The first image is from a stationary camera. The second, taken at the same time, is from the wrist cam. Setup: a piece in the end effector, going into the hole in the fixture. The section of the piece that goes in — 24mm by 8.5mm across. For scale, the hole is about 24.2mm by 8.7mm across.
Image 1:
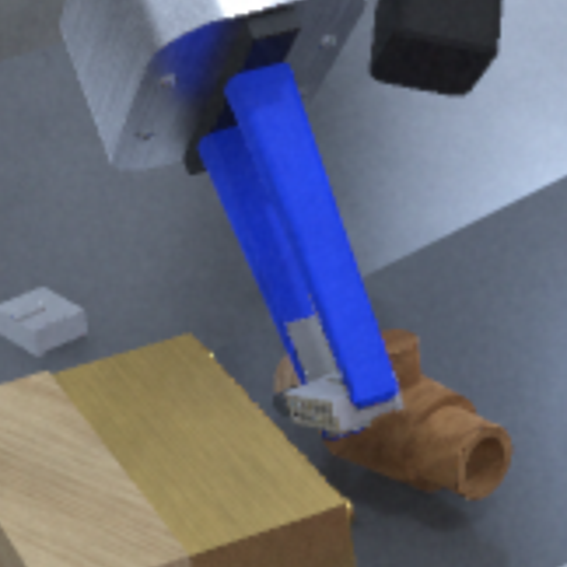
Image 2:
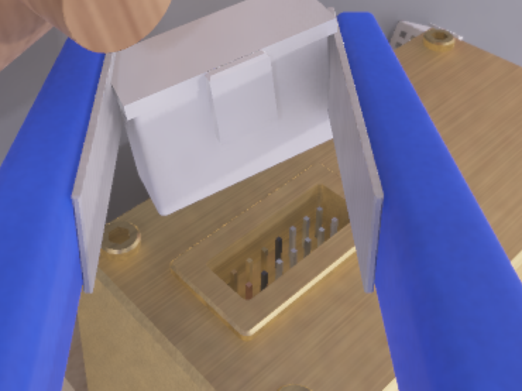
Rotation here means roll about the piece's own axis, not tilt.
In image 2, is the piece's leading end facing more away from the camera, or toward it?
Away
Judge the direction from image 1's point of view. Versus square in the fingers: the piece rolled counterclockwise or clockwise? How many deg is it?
25° clockwise
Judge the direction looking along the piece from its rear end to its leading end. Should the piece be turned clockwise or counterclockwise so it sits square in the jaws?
Clockwise
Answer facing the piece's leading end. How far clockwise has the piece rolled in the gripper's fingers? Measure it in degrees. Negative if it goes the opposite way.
25
